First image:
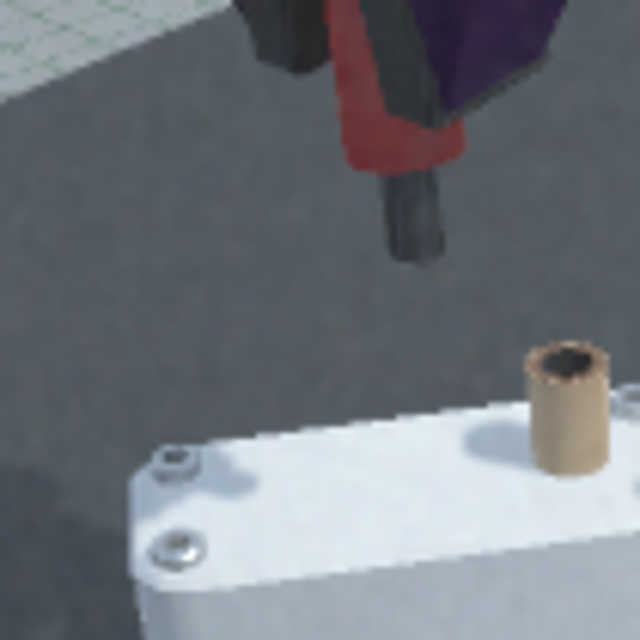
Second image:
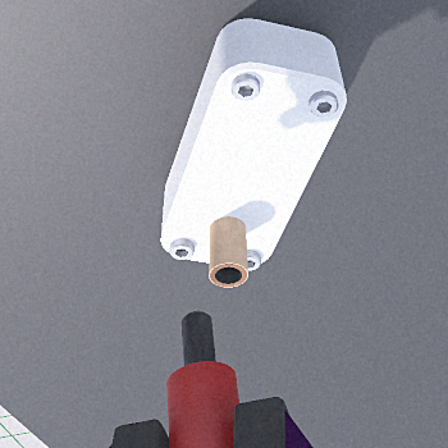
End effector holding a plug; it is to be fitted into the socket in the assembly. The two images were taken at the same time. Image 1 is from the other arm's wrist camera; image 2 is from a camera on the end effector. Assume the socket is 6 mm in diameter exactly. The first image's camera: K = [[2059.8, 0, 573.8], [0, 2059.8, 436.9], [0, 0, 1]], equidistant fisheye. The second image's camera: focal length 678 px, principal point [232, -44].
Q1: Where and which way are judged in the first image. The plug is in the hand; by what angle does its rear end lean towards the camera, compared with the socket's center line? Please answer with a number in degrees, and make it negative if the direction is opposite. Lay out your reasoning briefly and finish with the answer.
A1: Tip at [418, 259]
10 mm back along its center line: [406, 162]
If it were straight, that would be at [410, 165]
The difference has a component of 4.6 px away from the camera
At about 4.46 px/mm, that's 4.6 / 4.46 = 1.0 mm
Its rear end leans asin(1.0 / 10) = 6° that way, so its tip points towards the camera
Final answer: -6
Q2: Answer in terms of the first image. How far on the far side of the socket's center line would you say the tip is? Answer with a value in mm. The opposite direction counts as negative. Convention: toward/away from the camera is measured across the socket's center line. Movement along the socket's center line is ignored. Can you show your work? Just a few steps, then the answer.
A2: The first image: tip at [418, 259], socket at [566, 362]
The second image: tip at [196, 316], socket at [228, 275]
Let g be the gap along the axis, d the offset away from the first image's camera, and s the offset to the right in the first image
s ≈ -14.4 mm
In the first image it looks 10.8 mm out along the axis: 0.86 g + 0.51 d + 0.02 s = 10.8
In the second image it looks -6.0 mm across the axis (right is positive): 0.92 d - 0.39 s = -6.0
Solving: g = 20.4 mm, d = -12.6 mm
Final answer: -12.6
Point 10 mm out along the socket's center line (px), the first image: [562, 280]
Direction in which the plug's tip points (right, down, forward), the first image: [0.08, 0.89, 0.45]
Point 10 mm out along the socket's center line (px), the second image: [229, 319]
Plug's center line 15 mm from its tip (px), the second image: [203, 406]
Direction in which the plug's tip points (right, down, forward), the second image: [-0.13, -0.51, 0.85]
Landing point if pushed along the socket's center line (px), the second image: [198, 221]
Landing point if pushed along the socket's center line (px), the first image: [433, 435]
